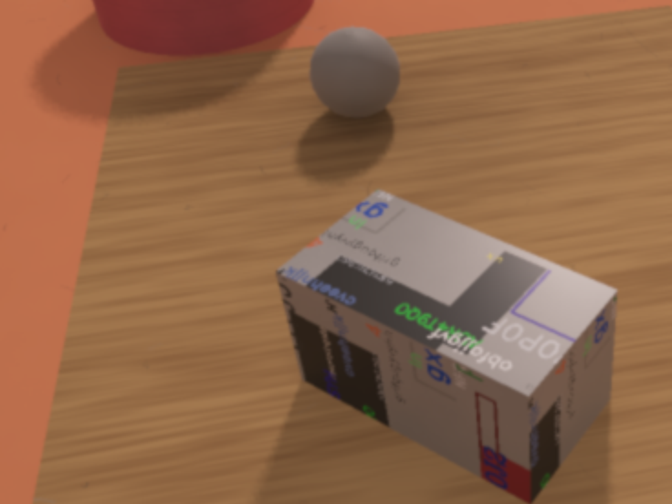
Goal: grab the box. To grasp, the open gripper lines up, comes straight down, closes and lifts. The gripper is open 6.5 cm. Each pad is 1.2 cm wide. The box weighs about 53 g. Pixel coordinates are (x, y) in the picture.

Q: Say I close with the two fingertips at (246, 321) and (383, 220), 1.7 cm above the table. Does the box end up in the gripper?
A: No
